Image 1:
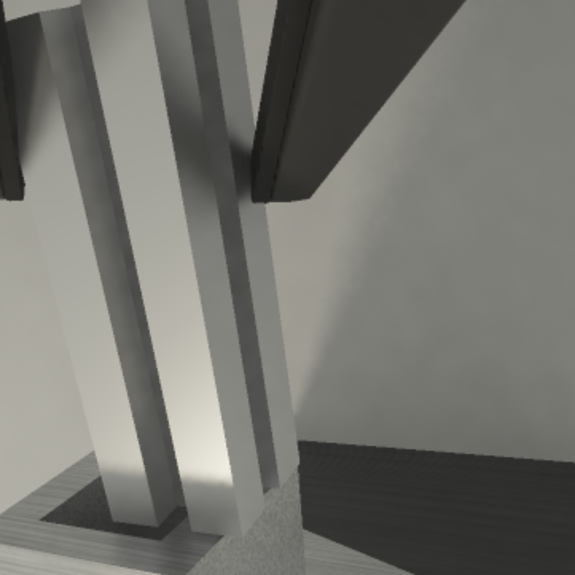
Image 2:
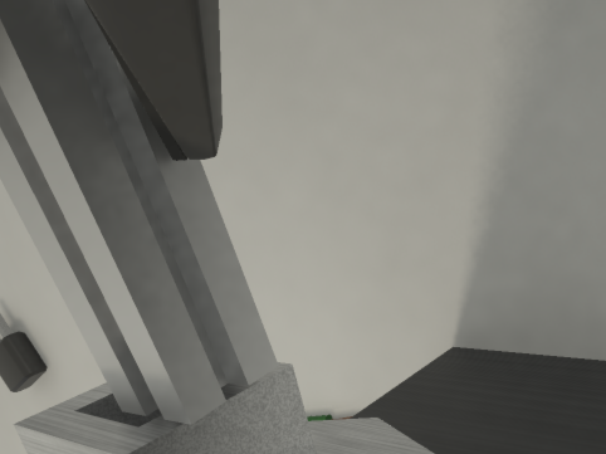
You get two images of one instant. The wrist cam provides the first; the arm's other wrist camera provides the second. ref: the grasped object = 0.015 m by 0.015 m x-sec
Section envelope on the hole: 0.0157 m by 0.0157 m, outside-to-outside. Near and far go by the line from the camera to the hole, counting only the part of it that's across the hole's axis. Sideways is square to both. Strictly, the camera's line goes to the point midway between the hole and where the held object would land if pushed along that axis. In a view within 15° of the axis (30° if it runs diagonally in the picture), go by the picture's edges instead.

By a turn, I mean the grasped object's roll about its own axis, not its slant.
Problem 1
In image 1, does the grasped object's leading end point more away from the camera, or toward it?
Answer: Away

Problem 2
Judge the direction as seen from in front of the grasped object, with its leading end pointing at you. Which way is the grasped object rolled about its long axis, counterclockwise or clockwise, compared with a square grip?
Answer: Counterclockwise

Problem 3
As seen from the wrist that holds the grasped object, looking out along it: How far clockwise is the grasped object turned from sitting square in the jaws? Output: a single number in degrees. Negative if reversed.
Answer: 31
